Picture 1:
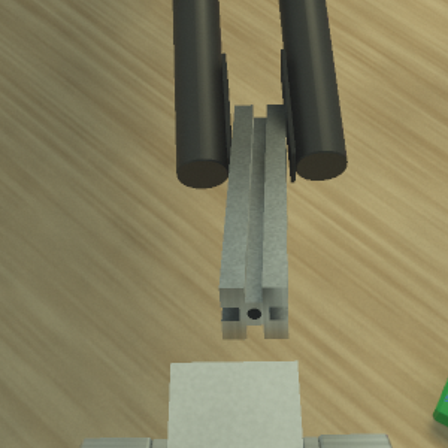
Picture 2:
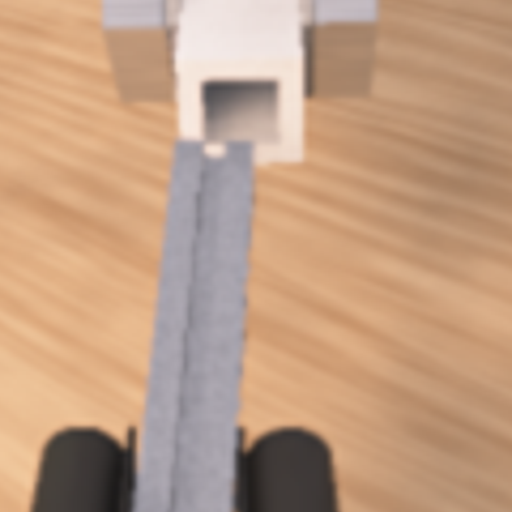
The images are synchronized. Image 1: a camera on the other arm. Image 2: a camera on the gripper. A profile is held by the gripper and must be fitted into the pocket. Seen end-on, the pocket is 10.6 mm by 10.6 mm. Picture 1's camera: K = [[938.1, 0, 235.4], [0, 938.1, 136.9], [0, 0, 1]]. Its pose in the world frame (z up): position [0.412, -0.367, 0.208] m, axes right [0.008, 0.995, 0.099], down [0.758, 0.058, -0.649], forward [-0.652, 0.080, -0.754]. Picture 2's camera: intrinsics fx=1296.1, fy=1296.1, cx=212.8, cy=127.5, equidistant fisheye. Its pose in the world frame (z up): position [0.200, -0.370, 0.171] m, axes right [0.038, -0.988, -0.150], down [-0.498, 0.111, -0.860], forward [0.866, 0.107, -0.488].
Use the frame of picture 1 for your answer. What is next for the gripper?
Swing the profile's tail end 3° left and 16° to the near side, pivoting on its tip. Twist it 3° counterclockwise, as seen from its tail end. Shift the profile 3.1 mm left. Then slide it straight in.
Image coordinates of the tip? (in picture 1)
(254, 313)
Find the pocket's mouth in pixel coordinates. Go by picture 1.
(234, 393)
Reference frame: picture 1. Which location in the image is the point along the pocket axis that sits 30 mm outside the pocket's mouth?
(232, 223)
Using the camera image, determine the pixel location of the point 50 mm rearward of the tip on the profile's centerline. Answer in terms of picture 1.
(260, 141)
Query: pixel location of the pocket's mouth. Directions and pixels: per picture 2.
(241, 112)
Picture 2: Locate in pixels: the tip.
(215, 166)
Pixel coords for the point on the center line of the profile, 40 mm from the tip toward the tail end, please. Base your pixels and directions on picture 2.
(191, 447)
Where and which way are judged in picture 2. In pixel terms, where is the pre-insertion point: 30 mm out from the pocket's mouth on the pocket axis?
(237, 250)
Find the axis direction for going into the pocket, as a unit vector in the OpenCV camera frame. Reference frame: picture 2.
[0.03, -0.54, 0.84]
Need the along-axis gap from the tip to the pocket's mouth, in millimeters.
12.8 mm
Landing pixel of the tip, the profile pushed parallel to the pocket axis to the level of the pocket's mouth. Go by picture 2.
(218, 112)
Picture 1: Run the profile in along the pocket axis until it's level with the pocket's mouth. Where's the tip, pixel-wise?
(256, 392)
